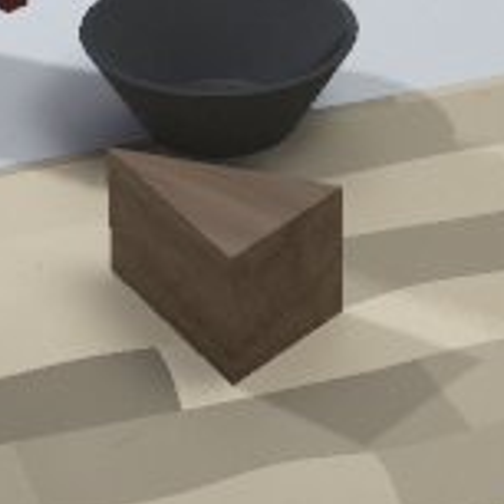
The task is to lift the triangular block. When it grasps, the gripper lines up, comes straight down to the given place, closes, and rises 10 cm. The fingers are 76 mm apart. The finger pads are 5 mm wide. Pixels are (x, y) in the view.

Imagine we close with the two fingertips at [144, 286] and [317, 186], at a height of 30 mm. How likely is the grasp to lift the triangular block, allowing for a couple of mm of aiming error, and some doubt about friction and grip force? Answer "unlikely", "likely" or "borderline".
likely
